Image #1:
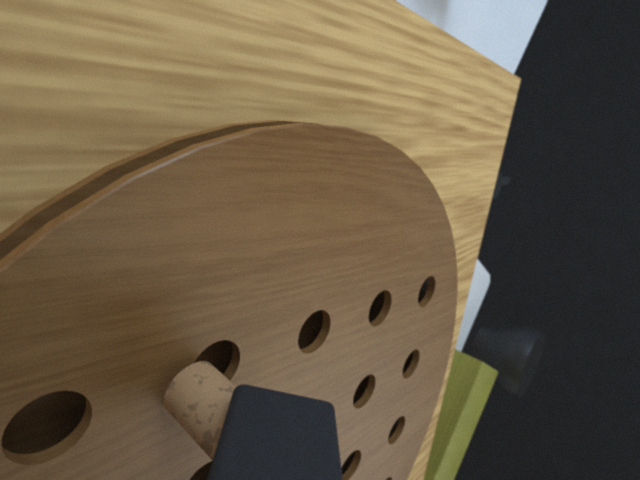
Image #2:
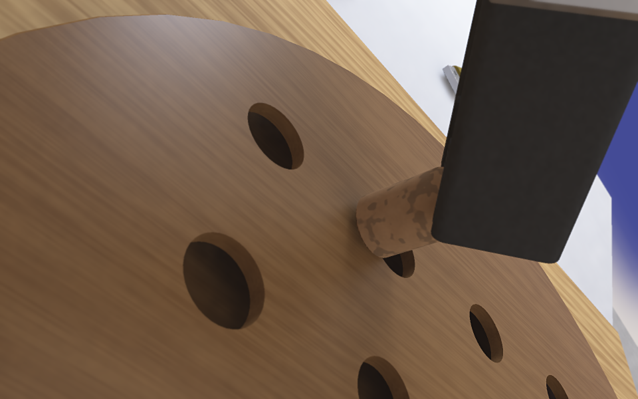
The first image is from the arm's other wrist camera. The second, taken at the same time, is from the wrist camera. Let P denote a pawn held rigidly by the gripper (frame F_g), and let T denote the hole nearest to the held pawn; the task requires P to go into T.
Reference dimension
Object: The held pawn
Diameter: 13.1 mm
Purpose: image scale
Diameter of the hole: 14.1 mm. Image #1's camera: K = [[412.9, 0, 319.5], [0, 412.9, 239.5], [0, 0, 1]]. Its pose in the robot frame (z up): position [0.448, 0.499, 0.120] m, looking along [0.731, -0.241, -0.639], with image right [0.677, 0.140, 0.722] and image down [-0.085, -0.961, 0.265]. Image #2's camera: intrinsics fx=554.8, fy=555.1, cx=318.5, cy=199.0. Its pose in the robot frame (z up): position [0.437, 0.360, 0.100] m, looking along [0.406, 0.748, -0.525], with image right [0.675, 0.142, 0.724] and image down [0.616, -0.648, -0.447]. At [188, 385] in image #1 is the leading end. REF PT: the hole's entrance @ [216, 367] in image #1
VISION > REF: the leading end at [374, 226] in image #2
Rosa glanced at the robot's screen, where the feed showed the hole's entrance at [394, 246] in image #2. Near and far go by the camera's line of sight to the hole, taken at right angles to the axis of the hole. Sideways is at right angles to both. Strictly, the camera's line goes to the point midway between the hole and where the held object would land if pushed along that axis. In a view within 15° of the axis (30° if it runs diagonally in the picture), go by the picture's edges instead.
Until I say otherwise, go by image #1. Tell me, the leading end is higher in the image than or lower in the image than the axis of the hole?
Lower

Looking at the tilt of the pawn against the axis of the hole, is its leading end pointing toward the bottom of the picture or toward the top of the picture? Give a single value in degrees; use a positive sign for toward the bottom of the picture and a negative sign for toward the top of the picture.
-1

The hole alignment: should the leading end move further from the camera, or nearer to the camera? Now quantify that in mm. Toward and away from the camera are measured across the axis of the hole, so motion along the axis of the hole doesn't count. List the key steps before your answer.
Image #1: leading end at [188, 385], hole at [216, 367]
Image #2: leading end at [374, 226], hole at [394, 246]
Let g be the gap along the axis, d the offset away from image #1's camera, and s the offset downward in image #1
s ≈ 6.8 mm
In image #1 it looks -2.2 mm out along the axis: 0.73 g + 0.69 d - 0.03 s = -2.2
In image #2 it looks -5.3 mm across the axis (down is positive): 0.98 d - 0.2 s = -5.3
Solving: g = 1.1 mm, d = -4.0 mm
=> 4.0 mm further

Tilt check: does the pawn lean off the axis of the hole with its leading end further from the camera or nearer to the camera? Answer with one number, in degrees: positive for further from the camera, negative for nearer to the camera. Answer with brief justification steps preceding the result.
If it were straight, the pawn would be seen about 46° from end-on
It's seen about 54° from end-on
Its tail end leans 54 - 46 = 8° further from the camera, so its leading end points nearer to the camera
=> -8
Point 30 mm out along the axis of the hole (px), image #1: [302, 438]
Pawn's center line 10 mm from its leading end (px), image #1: [215, 412]
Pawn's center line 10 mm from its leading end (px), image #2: [417, 211]
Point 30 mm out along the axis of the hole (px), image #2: [527, 178]
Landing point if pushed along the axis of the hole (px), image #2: [370, 228]
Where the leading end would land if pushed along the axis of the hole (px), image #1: [186, 383]

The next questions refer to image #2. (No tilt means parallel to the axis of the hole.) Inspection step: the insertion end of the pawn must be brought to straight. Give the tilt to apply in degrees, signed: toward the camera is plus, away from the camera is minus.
3°

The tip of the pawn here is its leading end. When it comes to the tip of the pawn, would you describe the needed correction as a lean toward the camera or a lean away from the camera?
Toward

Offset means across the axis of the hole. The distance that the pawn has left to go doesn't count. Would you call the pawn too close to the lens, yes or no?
Yes

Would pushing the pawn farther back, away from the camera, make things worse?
No
